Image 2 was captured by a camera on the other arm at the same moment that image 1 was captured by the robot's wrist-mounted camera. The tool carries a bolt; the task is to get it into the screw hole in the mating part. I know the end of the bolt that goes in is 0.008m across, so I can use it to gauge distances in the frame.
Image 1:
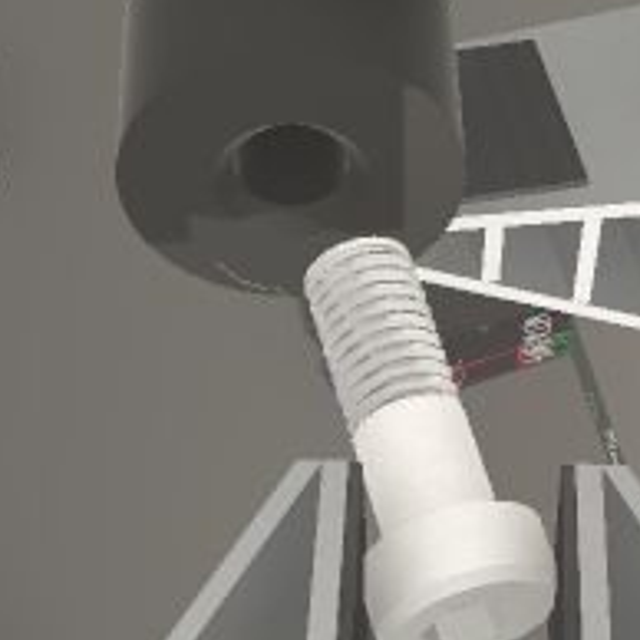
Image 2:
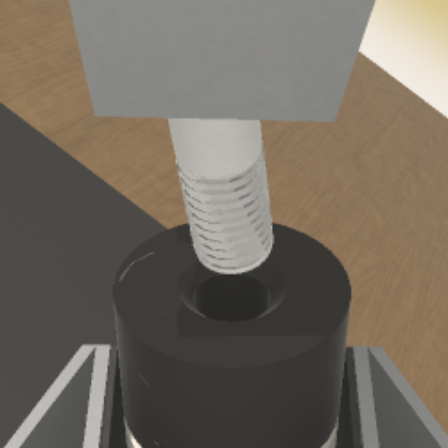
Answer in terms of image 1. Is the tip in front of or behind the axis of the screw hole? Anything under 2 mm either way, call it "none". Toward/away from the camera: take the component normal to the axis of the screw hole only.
none
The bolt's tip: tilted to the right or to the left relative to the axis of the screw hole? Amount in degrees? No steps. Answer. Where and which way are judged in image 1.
Left, 13.3 deg
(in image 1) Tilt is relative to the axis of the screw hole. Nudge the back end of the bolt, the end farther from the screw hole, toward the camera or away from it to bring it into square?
Toward the camera
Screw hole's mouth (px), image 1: (291, 181)
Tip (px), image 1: (356, 268)
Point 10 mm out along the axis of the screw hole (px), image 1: (293, 285)
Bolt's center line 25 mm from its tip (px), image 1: (458, 577)
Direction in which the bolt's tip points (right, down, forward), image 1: [-0.27, -0.84, 0.48]
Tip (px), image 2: (234, 245)
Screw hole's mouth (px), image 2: (232, 286)
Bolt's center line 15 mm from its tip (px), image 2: (216, 133)
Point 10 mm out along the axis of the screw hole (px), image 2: (232, 208)
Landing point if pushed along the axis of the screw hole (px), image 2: (233, 312)
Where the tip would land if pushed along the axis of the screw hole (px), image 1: (352, 179)
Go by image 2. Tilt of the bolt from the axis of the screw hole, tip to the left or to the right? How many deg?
Right, 6.1 deg
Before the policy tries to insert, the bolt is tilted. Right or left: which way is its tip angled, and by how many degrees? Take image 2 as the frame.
Right, 6.1 degrees
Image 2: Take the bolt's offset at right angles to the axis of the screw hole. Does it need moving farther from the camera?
Yes.
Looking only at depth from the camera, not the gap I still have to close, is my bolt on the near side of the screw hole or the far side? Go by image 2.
It's on the near side.
